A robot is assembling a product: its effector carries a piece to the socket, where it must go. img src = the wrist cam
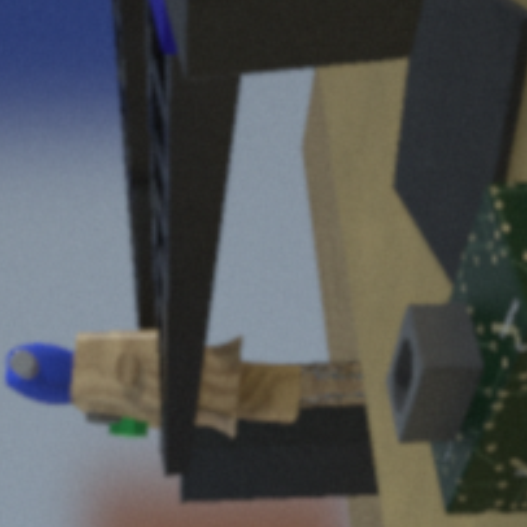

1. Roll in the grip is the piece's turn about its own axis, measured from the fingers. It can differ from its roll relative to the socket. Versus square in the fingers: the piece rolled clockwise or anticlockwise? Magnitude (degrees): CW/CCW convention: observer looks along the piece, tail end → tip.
32 deg clockwise
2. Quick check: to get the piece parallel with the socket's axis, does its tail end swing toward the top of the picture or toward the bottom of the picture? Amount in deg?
6 deg down
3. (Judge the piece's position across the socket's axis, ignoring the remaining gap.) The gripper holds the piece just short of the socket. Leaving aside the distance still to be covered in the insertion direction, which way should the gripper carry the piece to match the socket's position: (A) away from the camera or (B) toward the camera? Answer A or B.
A
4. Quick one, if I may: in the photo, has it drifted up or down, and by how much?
Down, 3 mm
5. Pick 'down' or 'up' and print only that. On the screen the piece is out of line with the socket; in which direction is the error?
down
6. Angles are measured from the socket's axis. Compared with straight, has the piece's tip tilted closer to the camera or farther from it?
Closer to the camera.
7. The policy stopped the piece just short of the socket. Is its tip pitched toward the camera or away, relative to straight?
Its tip is pitched toward the camera.
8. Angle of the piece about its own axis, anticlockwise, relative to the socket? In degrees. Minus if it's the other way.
-32
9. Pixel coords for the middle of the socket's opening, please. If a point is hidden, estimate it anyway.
(402, 375)
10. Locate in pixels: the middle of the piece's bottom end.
(296, 394)
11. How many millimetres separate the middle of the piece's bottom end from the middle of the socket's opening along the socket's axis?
25 mm
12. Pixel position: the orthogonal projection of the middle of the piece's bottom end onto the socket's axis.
(279, 380)
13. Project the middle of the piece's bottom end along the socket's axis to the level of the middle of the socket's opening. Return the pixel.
(433, 389)
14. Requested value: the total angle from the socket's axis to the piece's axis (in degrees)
8
